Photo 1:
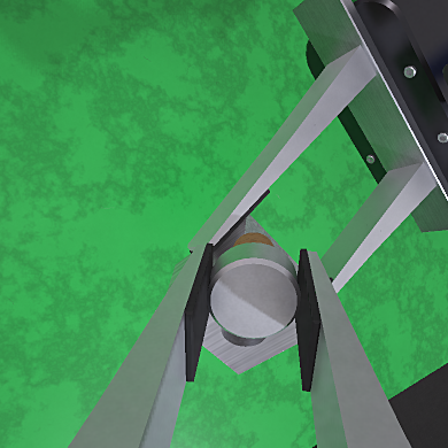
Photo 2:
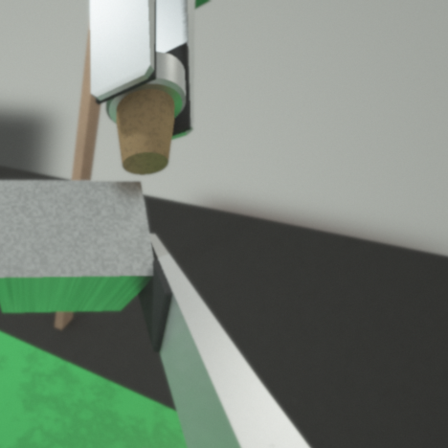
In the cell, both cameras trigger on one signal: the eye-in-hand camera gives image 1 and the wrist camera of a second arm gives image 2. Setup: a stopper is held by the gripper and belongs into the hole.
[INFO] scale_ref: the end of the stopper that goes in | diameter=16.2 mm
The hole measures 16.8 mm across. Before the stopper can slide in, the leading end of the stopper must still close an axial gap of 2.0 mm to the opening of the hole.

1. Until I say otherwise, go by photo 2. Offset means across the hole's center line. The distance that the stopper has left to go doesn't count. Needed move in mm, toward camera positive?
-19 mm
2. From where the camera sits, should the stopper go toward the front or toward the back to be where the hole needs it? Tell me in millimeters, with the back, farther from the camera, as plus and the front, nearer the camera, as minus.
+19 mm
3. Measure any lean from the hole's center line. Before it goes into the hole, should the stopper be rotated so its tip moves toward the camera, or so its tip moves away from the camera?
It should be rotated so its tip moves toward the camera.
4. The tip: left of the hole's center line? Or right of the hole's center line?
Right
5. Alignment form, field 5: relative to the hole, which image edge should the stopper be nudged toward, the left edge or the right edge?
Left edge
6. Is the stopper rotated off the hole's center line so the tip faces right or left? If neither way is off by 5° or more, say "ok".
Left
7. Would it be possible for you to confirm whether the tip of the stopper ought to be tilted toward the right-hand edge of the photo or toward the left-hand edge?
It ought to be tilted toward the right-hand edge.
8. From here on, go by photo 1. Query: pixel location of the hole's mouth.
(244, 330)
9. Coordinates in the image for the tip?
(253, 251)
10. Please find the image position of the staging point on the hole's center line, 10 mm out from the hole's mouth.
(242, 351)
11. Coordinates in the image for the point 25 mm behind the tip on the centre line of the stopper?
(253, 293)
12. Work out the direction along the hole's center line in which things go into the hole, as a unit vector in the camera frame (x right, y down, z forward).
[0.09, -0.59, 0.80]
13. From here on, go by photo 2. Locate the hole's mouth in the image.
(52, 213)
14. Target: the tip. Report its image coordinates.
(144, 164)
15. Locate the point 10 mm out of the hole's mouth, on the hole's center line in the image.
(51, 188)
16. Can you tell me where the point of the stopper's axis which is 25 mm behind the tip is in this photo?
(144, 90)
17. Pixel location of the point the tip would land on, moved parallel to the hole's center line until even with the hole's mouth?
(146, 170)
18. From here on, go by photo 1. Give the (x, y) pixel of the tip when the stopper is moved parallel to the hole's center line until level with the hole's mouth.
(253, 248)
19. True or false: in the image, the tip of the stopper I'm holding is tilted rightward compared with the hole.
False
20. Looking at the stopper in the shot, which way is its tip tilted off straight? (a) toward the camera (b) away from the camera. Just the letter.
b
